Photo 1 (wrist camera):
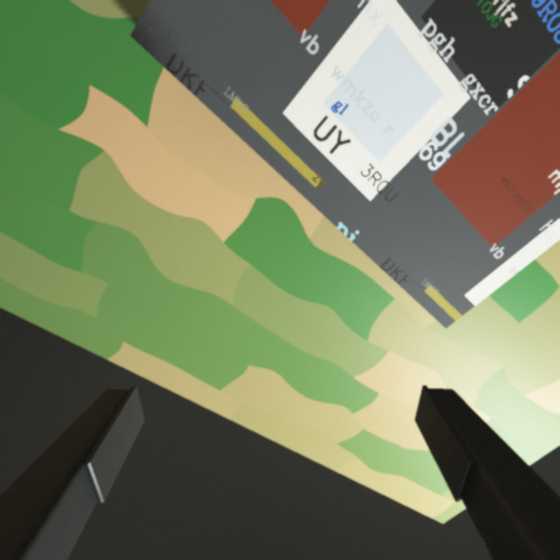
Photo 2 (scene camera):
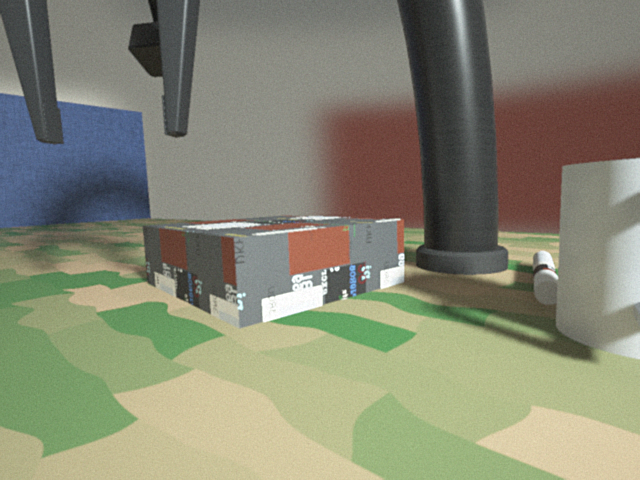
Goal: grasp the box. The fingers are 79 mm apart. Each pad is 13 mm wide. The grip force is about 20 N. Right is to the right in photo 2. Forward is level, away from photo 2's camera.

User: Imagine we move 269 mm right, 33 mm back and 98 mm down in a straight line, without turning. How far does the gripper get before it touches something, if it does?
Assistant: About 223 mm
